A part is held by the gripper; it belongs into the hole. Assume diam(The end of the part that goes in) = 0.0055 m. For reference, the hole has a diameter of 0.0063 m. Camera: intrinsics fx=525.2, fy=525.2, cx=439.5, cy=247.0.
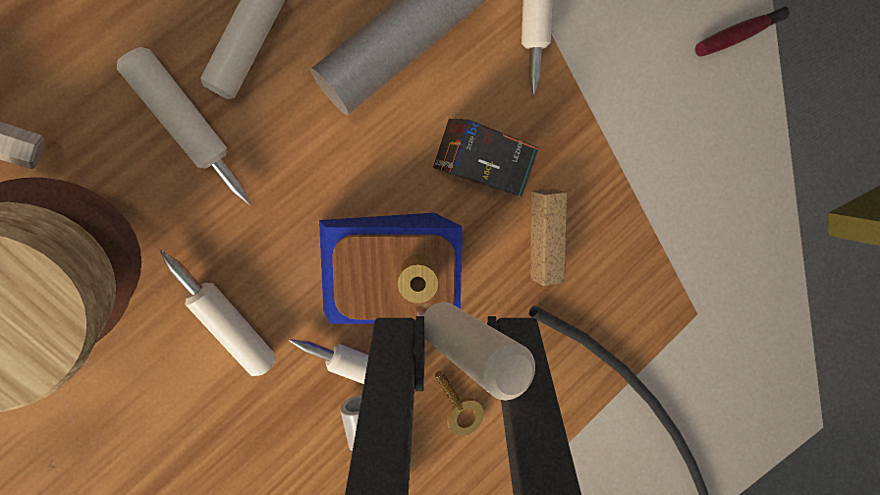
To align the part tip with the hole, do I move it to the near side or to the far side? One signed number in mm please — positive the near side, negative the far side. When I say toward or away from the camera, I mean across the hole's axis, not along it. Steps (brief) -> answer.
Leading end at (416, 306), hole at (417, 284)
Gap along the axis ≈ 27.9 mm
Pushed straight in, it lands at (418, 280)
Its miss has a component of 3.3 px to the near side
Scale that way ≈ 2.41 px/mm
Offset = 3.3 / 2.41 = 1.4 mm
Final answer: -1.4
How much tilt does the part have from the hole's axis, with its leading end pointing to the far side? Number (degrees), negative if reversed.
8
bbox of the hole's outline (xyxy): [410, 276, 425, 291]
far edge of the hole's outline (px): (417, 291)
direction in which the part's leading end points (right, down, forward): [-0.37, -0.13, 0.92]
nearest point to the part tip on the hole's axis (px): (416, 309)
